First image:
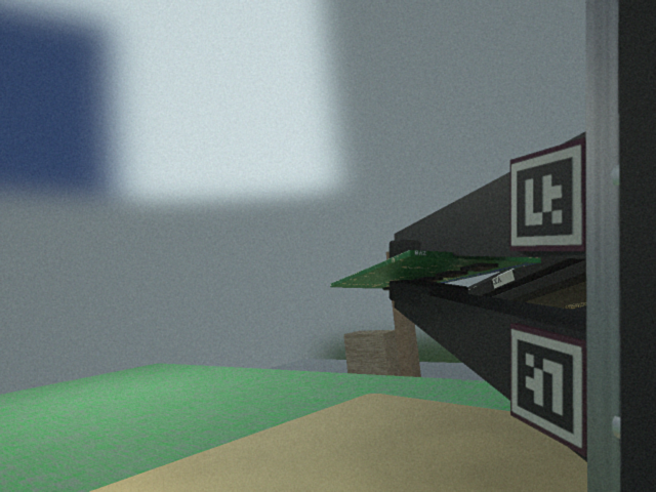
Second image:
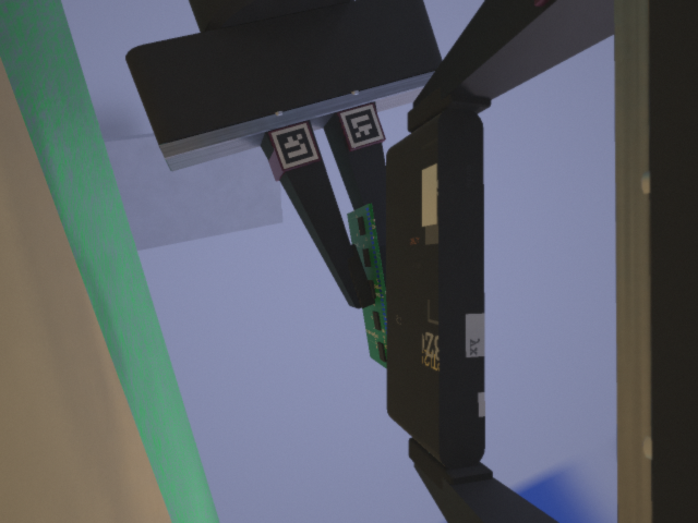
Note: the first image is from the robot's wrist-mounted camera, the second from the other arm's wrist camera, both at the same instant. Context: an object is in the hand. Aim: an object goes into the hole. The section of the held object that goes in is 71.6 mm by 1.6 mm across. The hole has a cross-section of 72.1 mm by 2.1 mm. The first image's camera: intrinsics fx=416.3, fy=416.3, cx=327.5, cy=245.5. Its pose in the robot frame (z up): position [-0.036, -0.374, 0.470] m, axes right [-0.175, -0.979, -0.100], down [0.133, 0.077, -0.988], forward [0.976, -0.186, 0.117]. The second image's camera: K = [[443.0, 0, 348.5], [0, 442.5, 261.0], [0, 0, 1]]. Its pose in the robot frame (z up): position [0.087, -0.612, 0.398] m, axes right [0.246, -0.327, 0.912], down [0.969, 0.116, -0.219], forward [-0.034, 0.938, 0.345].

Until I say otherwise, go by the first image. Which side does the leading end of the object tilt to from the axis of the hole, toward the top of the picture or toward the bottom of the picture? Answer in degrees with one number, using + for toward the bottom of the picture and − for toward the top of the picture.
3
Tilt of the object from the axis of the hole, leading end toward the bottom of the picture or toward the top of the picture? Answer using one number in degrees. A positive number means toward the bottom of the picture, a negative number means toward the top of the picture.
3
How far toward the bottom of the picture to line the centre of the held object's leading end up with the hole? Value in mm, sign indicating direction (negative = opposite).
0.0
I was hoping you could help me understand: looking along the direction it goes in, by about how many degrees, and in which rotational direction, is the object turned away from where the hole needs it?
9° clockwise
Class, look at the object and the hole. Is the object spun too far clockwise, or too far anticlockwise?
clockwise
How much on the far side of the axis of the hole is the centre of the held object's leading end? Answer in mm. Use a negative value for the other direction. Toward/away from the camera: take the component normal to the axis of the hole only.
7.8
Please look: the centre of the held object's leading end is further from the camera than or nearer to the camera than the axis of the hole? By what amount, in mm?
Further, 7.8 mm
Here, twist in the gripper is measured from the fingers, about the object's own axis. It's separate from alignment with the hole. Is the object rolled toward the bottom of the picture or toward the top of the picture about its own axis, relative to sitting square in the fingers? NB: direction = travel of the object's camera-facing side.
Up
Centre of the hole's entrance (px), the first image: (536, 275)
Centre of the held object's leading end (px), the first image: (463, 277)
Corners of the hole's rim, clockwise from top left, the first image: (476, 297), (628, 233), (631, 241), (477, 302)
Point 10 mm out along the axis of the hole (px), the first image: (511, 276)
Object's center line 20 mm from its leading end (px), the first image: (409, 275)
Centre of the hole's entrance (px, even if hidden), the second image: (401, 272)
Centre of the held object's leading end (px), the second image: (383, 289)
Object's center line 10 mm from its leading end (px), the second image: (376, 288)
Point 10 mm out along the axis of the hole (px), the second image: (390, 272)
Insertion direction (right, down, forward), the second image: [0.28, -0.01, -0.96]
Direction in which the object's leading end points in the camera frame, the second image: [0.24, -0.01, -0.97]
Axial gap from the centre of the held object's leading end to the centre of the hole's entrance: 23.0 mm
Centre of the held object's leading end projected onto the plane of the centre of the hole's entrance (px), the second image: (406, 293)
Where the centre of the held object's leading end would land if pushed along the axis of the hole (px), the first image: (519, 276)
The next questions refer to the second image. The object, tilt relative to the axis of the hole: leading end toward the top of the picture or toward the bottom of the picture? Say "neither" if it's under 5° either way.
neither
